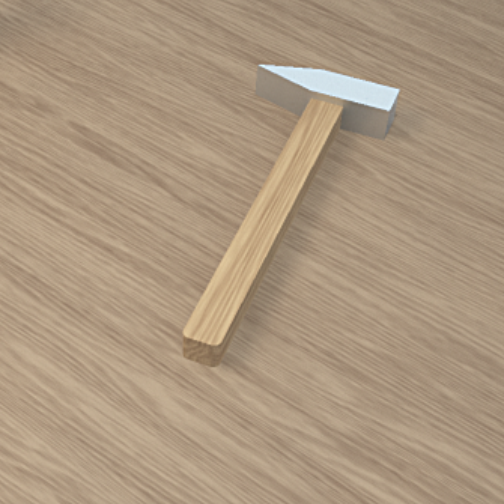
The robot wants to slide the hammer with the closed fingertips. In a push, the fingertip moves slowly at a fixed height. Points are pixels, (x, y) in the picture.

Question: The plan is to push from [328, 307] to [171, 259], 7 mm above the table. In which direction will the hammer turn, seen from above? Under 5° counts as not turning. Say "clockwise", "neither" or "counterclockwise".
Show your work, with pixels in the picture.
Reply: In the picture, it goes mostly left.
The center of mass is at [328, 115]. Projected to the push's height, it's at [327, 121].
The push's line passes below the center of mass.
Pushing left, below the center of mass, turns it clockwise.
Answer: clockwise
